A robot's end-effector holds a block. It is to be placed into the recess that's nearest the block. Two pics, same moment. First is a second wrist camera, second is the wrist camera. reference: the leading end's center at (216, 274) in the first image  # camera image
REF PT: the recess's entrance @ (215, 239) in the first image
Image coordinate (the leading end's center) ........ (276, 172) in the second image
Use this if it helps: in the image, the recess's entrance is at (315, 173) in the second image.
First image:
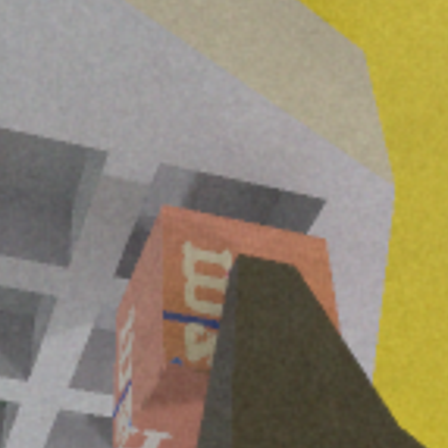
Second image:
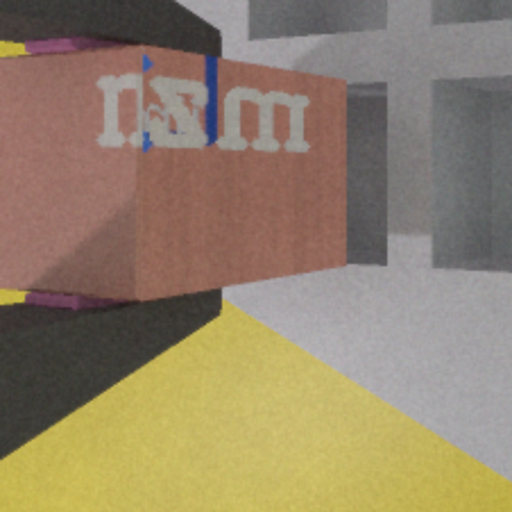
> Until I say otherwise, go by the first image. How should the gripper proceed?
It's lined up and straight, so slide it straight in.
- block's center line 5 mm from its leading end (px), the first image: (218, 298)
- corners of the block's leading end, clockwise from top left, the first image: (164, 204), (322, 238), (261, 333), (120, 307)
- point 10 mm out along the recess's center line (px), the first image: (218, 286)
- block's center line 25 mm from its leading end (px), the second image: (95, 172)
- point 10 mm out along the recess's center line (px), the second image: (261, 174)
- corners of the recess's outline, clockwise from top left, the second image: (248, 88), (387, 81), (387, 266), (248, 258)
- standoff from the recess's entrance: 7.4 mm
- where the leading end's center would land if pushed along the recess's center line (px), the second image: (315, 172)
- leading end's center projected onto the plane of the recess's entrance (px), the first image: (214, 240)
